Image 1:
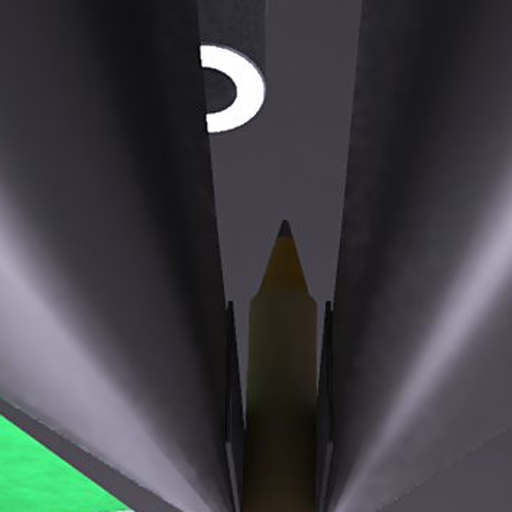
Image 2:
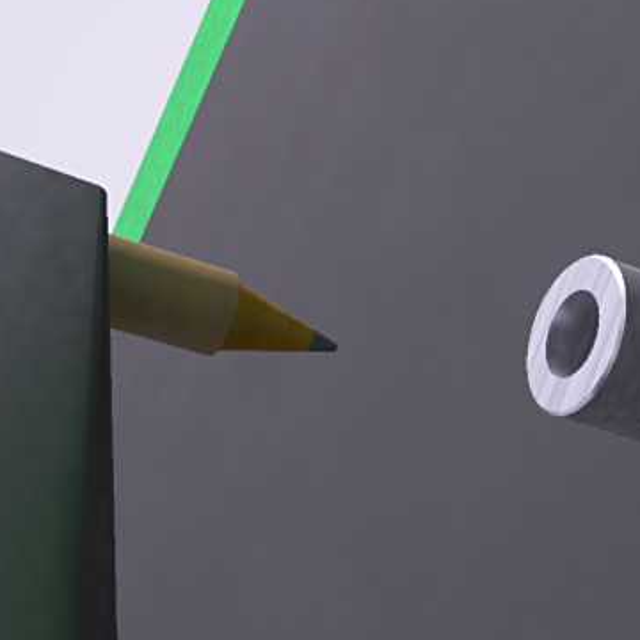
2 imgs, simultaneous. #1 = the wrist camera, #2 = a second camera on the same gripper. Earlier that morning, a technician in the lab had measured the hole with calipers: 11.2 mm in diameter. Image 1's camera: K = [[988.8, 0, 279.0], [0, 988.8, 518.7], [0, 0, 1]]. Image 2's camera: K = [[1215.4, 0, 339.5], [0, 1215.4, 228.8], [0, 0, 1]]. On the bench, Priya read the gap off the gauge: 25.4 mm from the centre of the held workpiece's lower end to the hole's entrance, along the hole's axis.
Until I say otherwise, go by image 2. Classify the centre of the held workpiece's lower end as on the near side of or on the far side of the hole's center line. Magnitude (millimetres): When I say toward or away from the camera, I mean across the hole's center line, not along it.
Far side, 8.4 mm
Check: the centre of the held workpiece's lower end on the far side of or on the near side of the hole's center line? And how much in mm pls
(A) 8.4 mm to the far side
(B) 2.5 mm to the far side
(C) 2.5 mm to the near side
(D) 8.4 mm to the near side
A
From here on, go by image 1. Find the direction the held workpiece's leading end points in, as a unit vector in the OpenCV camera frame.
[0.02, -0.94, 0.33]
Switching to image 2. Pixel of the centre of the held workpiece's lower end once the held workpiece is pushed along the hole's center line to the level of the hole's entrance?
(514, 402)
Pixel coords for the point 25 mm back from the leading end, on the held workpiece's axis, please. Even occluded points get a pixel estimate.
(139, 289)
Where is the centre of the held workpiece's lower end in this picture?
(335, 348)
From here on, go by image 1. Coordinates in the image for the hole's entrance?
(203, 91)
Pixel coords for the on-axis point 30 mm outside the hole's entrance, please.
(199, 251)
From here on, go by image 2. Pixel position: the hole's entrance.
(571, 333)
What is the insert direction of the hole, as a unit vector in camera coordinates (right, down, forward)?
[0.90, 0.31, 0.32]
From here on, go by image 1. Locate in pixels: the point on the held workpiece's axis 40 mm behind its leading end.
(279, 462)
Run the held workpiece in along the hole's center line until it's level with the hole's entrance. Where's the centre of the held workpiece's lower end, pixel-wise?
(285, 86)
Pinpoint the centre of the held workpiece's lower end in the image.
(285, 221)
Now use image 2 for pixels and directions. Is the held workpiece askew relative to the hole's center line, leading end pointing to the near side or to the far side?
Far side
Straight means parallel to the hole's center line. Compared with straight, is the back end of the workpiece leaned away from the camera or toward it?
Toward the camera
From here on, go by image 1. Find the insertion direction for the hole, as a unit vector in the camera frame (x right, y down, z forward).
[0.00, -0.95, 0.30]
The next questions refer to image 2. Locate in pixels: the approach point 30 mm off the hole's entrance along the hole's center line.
(350, 260)
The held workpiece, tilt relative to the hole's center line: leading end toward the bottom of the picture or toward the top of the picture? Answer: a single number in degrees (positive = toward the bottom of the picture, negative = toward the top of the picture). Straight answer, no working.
0
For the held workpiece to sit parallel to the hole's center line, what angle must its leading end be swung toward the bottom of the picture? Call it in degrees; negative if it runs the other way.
0
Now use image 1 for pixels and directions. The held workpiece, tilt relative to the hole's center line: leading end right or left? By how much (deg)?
Right, 1°
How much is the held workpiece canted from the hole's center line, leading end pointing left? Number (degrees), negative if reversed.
-1
